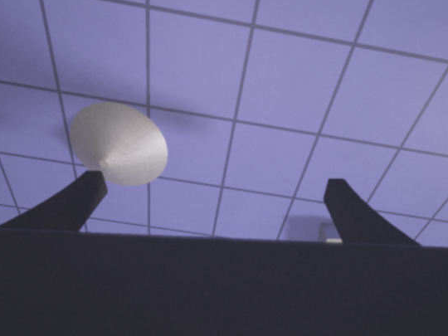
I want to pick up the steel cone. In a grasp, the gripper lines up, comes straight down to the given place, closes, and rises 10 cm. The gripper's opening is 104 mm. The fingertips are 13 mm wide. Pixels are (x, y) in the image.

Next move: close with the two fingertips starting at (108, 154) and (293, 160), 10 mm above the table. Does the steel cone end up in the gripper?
No
